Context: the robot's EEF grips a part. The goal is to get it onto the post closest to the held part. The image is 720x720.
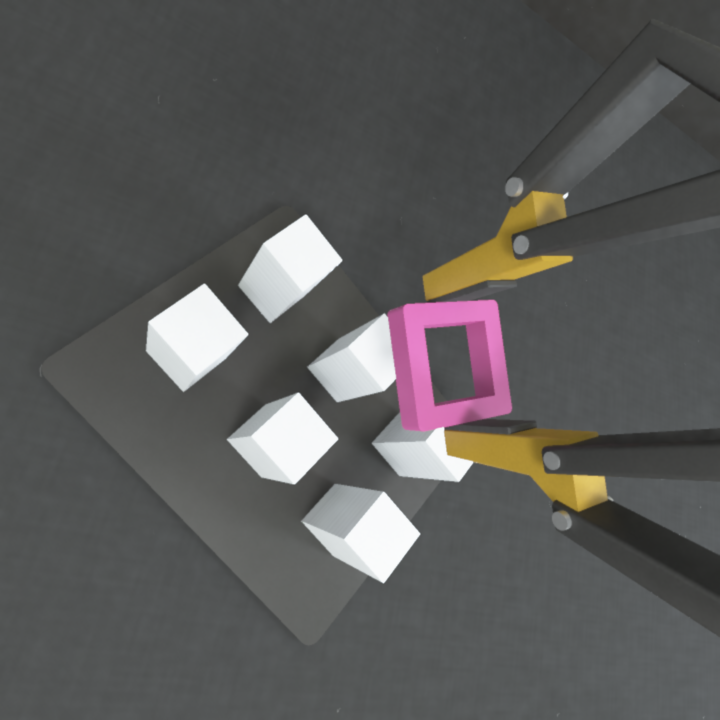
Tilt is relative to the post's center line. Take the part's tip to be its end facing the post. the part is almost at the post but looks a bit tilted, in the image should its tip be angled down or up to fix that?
its tip should be angled down.
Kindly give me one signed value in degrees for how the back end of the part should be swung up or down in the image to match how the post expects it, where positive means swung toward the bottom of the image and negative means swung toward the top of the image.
-5°
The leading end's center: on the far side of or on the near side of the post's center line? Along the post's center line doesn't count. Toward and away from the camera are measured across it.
near side
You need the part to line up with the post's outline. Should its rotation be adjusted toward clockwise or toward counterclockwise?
It should be adjusted toward counterclockwise.
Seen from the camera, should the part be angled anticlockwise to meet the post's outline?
Yes
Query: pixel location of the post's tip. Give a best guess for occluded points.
(384, 351)
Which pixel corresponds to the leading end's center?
(442, 364)
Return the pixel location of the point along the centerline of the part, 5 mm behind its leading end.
(451, 362)
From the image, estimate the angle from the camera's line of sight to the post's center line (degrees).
31°
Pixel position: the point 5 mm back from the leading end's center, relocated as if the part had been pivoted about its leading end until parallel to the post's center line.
(451, 361)
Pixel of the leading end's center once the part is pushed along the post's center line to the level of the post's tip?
(379, 381)
